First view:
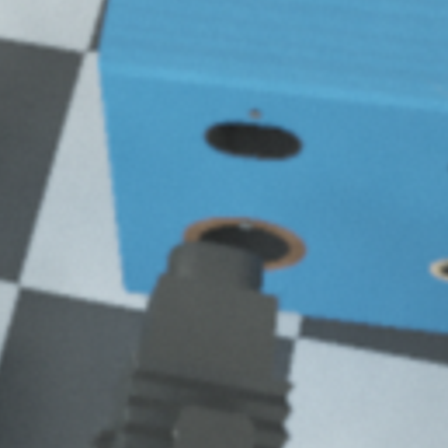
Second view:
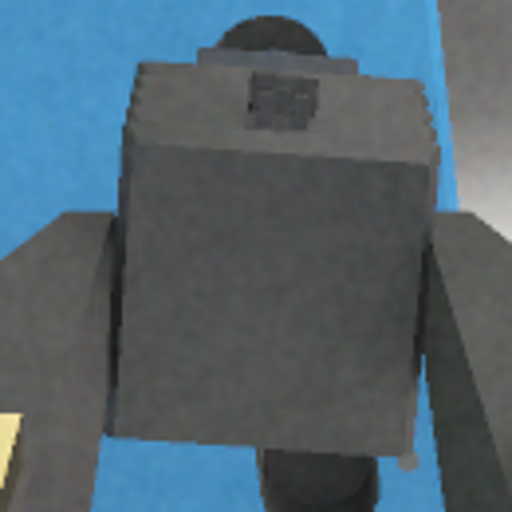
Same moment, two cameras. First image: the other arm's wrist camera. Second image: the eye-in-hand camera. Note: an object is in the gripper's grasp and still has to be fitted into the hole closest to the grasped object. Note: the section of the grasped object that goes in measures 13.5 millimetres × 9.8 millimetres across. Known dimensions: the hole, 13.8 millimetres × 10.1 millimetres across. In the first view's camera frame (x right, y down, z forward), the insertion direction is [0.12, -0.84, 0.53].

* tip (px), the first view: [216, 258]
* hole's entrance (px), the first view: [253, 141]
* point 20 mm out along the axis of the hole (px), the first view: [237, 270]
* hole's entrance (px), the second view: [271, 95]
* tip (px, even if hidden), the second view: [269, 130]
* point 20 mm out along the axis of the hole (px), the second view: [272, 173]
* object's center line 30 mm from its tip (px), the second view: [270, 282]
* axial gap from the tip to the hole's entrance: 18.7 mm
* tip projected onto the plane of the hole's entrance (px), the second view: [269, 62]
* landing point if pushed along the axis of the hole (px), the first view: [232, 138]
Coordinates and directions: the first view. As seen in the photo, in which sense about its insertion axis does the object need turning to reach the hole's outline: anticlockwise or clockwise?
anticlockwise
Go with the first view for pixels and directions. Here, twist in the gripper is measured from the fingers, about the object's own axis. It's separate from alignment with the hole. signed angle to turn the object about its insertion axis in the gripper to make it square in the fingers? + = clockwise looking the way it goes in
-4°
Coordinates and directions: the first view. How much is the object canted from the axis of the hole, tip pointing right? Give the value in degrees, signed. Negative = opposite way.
0
